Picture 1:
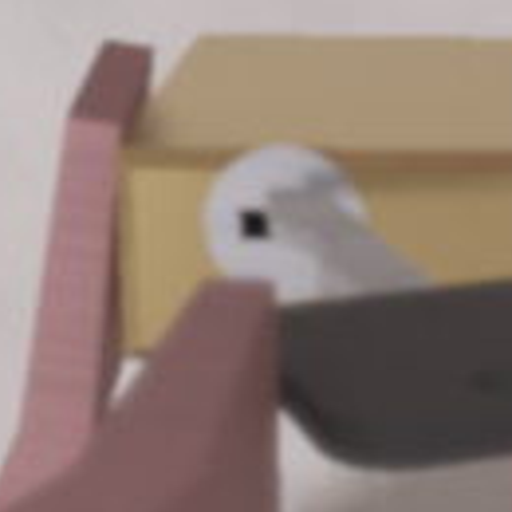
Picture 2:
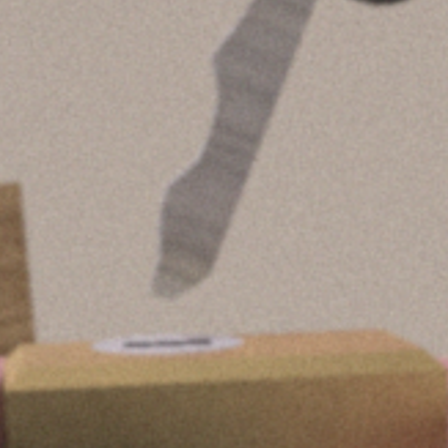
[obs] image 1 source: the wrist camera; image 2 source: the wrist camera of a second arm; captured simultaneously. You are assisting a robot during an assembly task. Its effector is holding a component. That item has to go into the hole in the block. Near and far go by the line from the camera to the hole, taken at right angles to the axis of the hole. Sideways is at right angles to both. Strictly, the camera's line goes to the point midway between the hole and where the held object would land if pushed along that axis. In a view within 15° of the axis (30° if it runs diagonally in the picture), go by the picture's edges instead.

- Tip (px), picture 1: (276, 199)
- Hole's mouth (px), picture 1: (285, 224)
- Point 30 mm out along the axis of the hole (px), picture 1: (235, 348)
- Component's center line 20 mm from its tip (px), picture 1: (361, 274)
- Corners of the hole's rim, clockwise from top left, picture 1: (238, 208), (330, 208), (330, 241), (240, 240)
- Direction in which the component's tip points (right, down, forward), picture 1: [-0.41, -0.30, 0.86]
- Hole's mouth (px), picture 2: (167, 344)
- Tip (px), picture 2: (160, 295)
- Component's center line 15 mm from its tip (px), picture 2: (226, 123)
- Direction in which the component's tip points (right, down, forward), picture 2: [-0.36, 0.93, 0.10]
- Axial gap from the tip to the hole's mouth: 3.6 mm
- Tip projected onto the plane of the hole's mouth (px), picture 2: (161, 339)
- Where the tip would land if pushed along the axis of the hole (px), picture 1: (281, 186)
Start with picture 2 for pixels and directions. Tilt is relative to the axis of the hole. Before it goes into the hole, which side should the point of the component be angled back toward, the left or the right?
It should be angled back toward the right.
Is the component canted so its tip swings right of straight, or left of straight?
Left
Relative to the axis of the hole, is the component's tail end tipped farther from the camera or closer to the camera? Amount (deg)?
1 degree farther
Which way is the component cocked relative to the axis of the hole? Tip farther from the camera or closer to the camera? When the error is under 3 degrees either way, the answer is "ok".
ok
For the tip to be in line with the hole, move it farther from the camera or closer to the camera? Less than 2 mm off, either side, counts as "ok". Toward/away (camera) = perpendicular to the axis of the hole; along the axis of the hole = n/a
Closer
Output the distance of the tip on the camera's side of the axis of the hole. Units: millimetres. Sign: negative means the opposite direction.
-2.9
